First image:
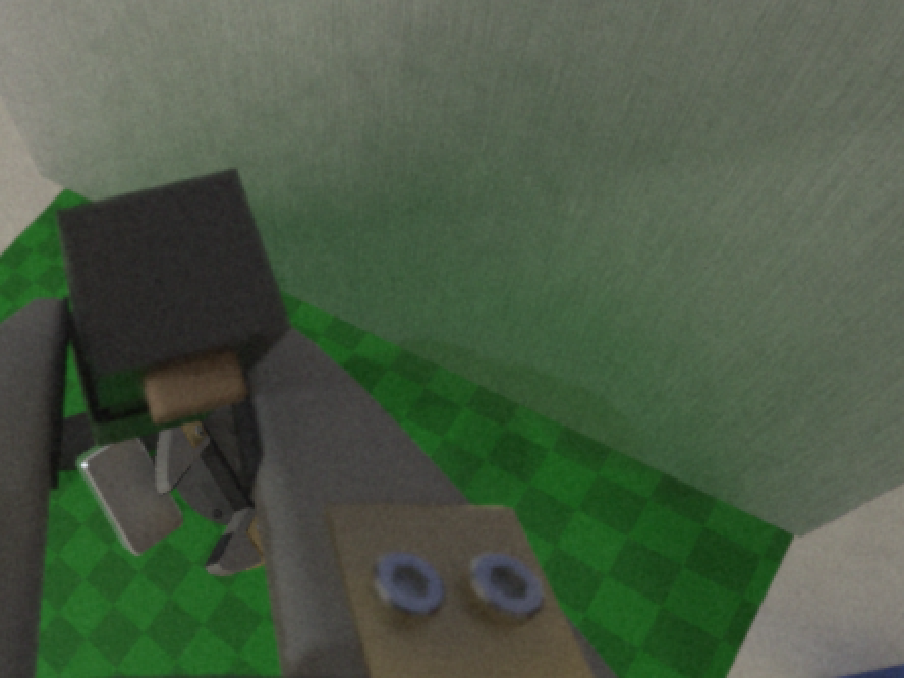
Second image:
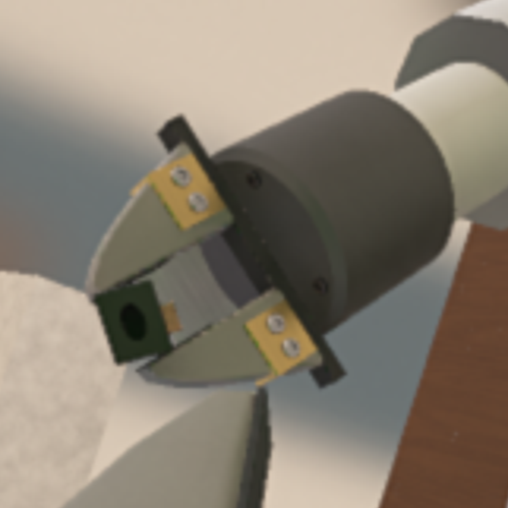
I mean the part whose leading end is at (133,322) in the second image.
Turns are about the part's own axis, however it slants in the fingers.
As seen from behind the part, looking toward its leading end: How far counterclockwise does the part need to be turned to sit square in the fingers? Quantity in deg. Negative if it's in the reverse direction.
-16.0
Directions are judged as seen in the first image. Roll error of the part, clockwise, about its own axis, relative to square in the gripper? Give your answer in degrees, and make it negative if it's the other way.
-16.0
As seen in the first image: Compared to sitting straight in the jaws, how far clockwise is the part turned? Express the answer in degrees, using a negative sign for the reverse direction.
-16.0
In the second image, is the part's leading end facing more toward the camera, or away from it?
Toward
